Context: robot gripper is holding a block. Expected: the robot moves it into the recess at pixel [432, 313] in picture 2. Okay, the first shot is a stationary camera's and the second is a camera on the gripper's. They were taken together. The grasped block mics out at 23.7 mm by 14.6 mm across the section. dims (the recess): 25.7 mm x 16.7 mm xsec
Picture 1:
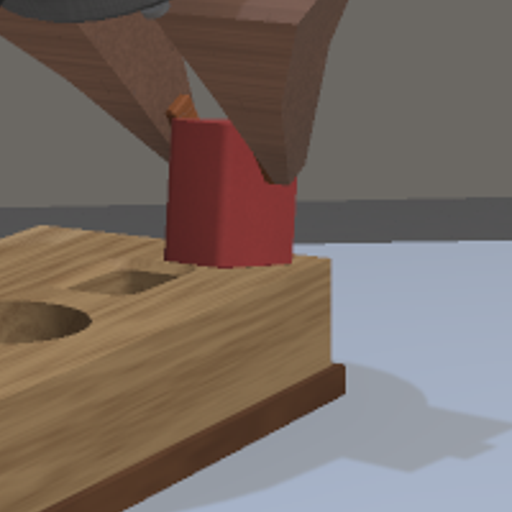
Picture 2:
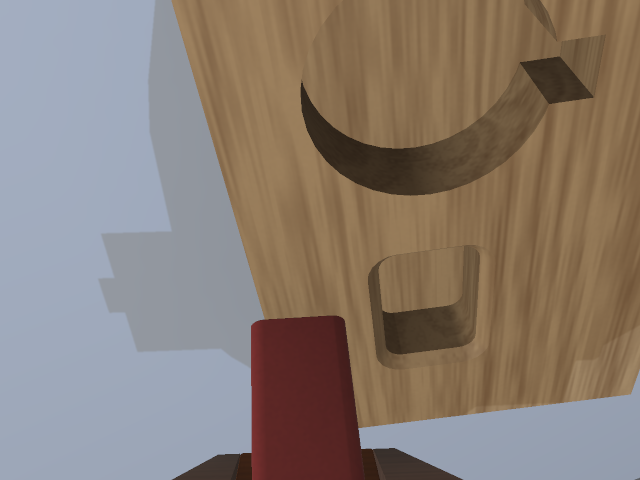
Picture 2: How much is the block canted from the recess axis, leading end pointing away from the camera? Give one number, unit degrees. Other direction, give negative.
-8

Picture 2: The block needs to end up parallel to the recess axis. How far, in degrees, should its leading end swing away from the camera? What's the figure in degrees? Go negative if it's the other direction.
8

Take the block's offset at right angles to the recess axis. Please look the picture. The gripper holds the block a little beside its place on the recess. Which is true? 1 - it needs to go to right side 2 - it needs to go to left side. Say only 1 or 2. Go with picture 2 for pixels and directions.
1

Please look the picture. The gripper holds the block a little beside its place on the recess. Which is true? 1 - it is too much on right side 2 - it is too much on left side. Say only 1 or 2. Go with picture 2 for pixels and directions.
2

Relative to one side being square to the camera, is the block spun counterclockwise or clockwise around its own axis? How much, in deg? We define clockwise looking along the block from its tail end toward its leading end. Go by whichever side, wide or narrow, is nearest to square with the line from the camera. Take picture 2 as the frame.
1° clockwise

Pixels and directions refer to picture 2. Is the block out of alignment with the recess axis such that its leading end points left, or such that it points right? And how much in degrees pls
0°

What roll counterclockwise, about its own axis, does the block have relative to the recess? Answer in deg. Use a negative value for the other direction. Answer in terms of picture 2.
-8
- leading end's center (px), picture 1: (228, 262)
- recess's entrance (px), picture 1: (122, 275)
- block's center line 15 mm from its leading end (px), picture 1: (232, 184)
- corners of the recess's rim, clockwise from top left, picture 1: (50, 284), (119, 258), (191, 267), (124, 294)
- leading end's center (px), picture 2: (299, 356)
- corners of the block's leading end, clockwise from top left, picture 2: (249, 320), (345, 314), (339, 386), (259, 392)
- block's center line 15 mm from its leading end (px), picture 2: (304, 443)
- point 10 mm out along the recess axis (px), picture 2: (444, 360)
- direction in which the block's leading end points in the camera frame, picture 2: [-0.08, -0.76, 0.65]
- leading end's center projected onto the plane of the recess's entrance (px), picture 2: (298, 332)
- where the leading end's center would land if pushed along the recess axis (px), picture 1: (228, 288)
